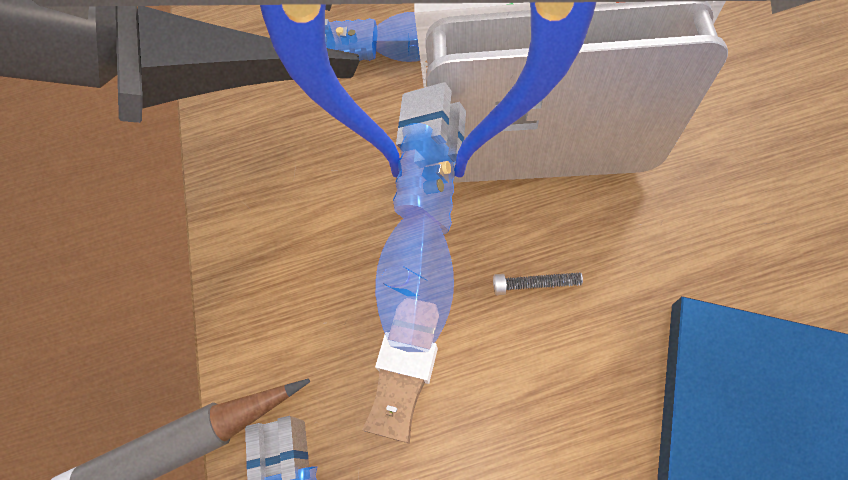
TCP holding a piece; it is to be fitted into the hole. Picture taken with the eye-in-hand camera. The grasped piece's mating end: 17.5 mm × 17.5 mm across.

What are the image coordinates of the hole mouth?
(517, 115)
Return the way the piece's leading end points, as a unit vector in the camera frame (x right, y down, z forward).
[0.09, -0.93, 0.35]
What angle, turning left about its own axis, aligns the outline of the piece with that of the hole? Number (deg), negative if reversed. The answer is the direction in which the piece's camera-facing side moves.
-24
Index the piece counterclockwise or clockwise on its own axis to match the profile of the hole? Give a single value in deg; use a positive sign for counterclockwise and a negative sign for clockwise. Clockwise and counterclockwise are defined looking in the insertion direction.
-24
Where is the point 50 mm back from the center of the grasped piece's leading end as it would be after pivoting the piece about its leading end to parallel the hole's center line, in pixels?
(437, 219)
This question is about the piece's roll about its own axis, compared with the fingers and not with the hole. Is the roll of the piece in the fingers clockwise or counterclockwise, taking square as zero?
Counterclockwise
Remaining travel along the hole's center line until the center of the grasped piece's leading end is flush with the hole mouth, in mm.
4 mm
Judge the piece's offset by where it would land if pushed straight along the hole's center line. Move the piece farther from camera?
Yes
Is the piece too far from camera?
No
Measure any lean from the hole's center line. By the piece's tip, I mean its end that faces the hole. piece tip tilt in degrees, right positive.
7
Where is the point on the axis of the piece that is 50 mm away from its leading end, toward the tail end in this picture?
(422, 225)
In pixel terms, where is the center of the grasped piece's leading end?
(435, 101)
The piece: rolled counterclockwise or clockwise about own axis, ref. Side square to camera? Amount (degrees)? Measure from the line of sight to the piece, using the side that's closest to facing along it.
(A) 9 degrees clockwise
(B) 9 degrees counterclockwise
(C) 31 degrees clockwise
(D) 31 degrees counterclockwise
D
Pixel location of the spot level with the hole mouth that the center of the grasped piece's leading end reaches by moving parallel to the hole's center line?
(434, 93)
